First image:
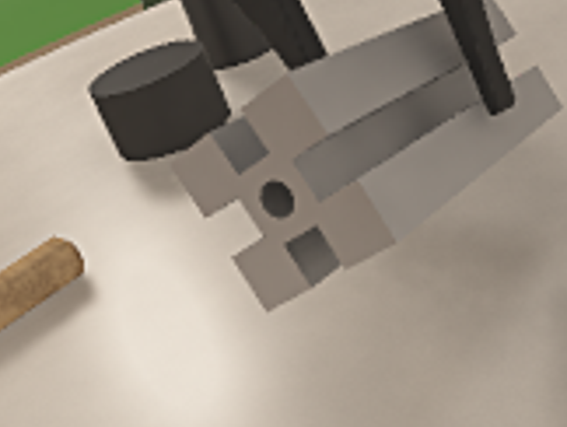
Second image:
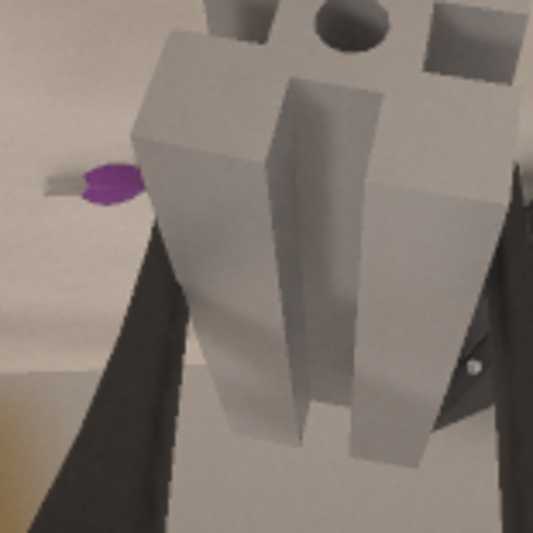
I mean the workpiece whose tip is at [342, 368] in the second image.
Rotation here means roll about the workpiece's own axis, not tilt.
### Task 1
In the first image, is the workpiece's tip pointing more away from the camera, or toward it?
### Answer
Toward

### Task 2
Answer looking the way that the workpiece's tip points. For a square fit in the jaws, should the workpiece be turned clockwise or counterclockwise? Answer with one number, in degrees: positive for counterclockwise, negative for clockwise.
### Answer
10

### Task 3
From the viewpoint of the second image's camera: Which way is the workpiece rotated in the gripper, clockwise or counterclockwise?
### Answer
Clockwise

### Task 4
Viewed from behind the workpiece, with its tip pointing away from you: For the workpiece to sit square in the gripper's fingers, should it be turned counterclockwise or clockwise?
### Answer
Counterclockwise

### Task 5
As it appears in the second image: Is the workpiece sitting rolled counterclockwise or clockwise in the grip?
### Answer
Clockwise
